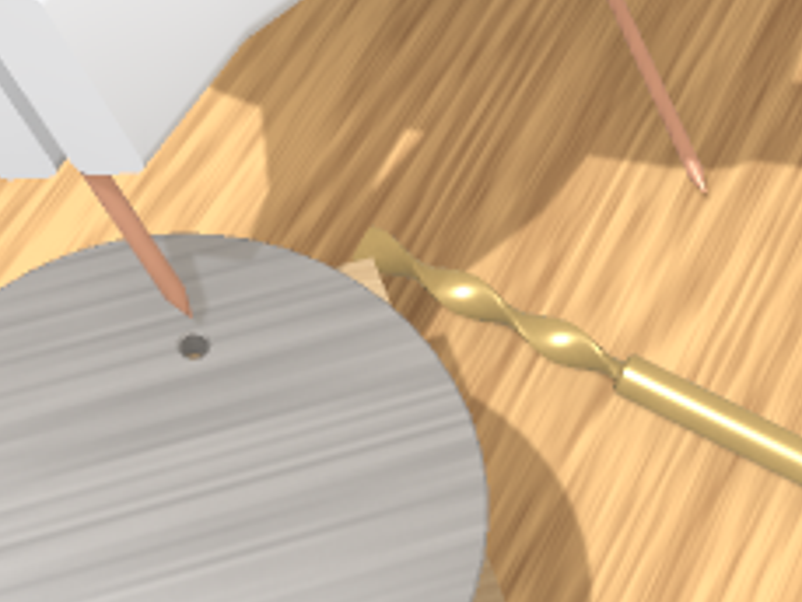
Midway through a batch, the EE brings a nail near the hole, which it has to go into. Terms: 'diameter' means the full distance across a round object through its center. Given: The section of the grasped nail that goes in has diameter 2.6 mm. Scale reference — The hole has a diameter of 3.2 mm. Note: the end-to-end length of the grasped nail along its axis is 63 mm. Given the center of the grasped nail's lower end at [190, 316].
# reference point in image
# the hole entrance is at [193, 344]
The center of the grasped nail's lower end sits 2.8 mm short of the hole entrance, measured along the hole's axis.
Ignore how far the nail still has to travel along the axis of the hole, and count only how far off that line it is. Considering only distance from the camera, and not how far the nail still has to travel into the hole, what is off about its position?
It is too far from the camera
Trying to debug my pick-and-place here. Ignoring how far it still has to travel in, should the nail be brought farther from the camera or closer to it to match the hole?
Closer
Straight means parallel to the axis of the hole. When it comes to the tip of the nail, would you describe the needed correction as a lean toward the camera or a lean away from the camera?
Away
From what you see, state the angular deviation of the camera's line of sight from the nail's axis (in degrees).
56°
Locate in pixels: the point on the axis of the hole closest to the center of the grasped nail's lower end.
[192, 332]
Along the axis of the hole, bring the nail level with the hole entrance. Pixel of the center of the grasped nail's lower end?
[191, 328]
